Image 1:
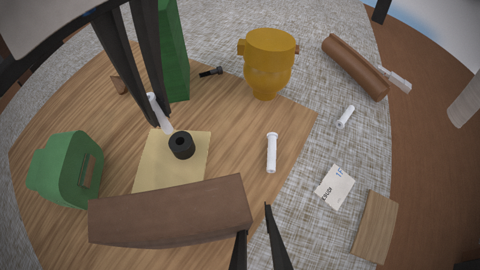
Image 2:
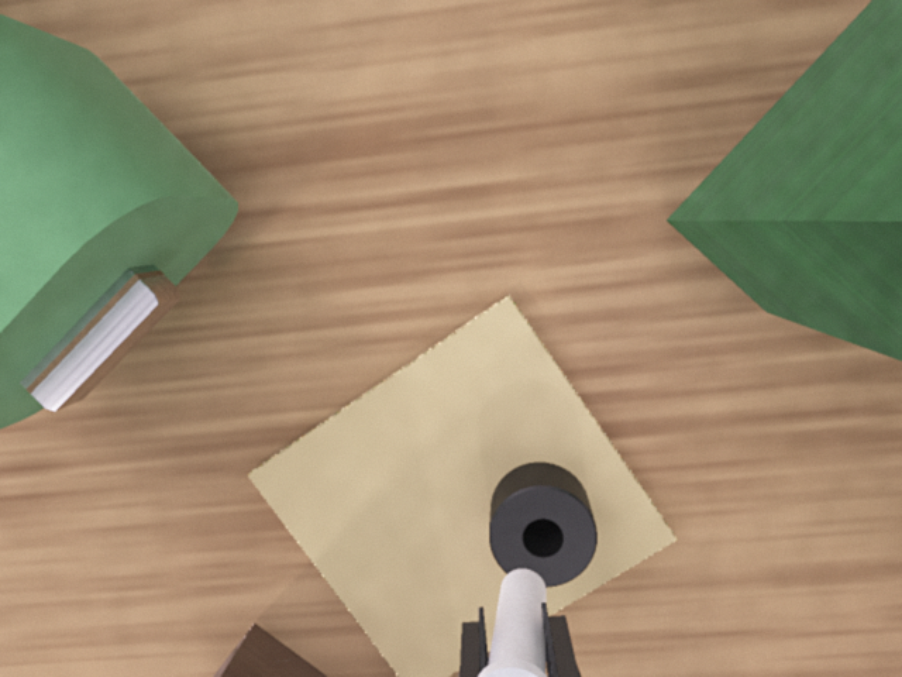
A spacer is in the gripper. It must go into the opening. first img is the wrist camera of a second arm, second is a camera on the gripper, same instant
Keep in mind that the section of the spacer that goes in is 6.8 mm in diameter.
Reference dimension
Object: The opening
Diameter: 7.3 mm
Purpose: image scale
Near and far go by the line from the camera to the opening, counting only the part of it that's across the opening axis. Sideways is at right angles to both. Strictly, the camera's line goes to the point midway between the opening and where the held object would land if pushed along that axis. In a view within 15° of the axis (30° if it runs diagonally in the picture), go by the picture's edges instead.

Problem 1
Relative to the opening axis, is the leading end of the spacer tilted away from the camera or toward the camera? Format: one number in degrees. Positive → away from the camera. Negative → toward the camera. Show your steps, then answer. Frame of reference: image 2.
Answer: If it were straight, the spacer would be seen about 28° from end-on
It's seen about 22° from end-on
Its tail end leans 28 - 22 = 6° toward the camera, so its leading end points away from the camera
Final answer: 6

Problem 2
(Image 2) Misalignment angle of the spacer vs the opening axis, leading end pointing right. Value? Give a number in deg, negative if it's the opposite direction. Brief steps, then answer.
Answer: Leading end at x=523, y=591
20 mm back along its center line: x=517, y=655
If it were straight, that would be at x=526, y=671
The difference has a component of 7.6 px left
At about 8.08 px/mm, that's 7.6 / 8.08 = 0.9 mm
Its tail end leans asin(0.9 / 20) = 3° that way, so its leading end points right
Final answer: 3
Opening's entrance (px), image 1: x=179, y=140
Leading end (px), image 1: x=168, y=130
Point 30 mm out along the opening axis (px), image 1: x=168, y=116
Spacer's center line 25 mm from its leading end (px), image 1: x=152, y=105
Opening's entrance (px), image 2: x=542, y=538
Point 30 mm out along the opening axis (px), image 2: x=553, y=632
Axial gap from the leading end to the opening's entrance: 18.7 mm
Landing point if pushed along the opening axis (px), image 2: x=521, y=538
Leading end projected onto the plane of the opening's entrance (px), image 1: x=176, y=144

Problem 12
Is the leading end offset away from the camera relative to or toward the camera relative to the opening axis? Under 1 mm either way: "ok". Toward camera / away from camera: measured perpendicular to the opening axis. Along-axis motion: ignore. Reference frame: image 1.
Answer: Toward

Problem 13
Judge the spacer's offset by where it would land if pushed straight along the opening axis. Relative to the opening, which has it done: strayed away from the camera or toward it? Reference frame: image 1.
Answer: toward
